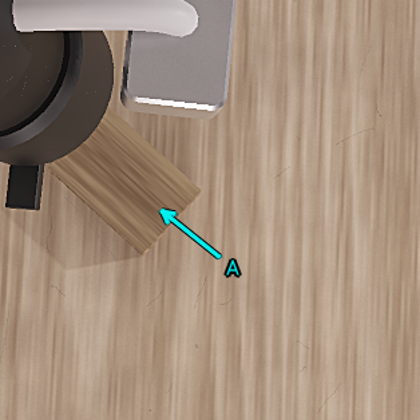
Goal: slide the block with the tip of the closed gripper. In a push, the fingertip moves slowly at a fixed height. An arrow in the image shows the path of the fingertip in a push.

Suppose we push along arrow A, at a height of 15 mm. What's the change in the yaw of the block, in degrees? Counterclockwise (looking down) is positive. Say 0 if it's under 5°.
0
